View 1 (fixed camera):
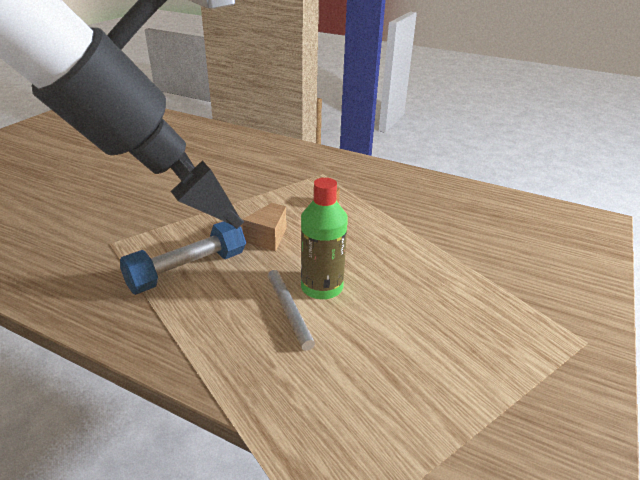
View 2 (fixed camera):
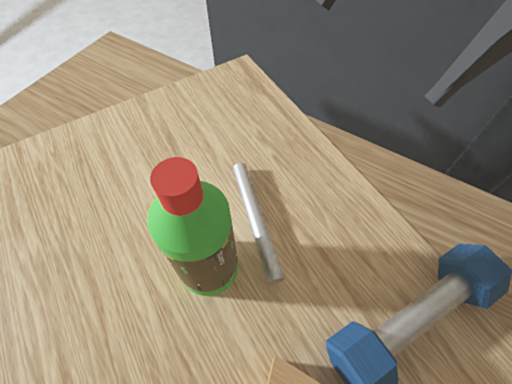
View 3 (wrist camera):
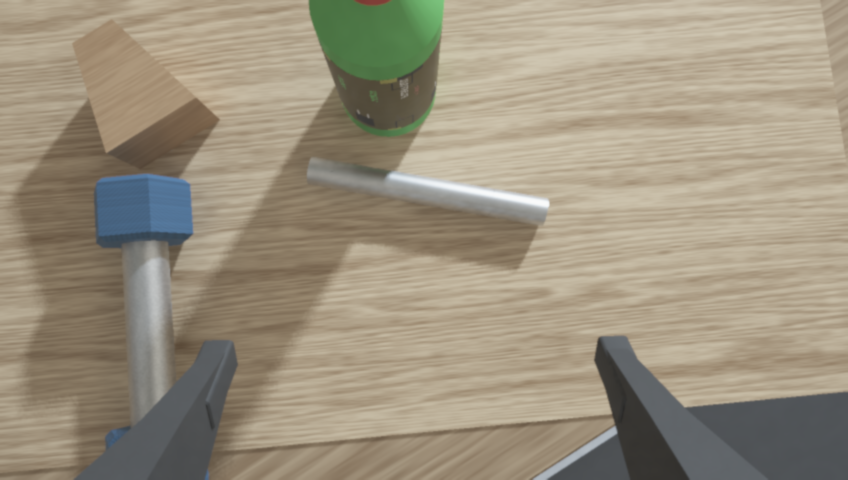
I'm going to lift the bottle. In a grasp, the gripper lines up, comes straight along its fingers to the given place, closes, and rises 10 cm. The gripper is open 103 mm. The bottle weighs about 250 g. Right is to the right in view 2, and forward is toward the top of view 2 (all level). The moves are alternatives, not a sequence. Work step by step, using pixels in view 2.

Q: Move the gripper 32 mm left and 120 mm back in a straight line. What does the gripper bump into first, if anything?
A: Path of the gripper's tip: [369, 47] to [347, 213]
Height above the table: 190 mm to 190 mm
Nothing is in the way.
Answer: Nothing

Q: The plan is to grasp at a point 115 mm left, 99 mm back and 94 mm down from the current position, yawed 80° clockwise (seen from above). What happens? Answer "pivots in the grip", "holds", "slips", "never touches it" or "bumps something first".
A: Open fingertips: [133, 293] and [255, 212]
Their height above the table: 95 mm
Way in: clear.
The fingers overlap it by 20 mm from their tips.
They meet a corner or a slope.
That's too steep for friction to hold.
Answer: slips
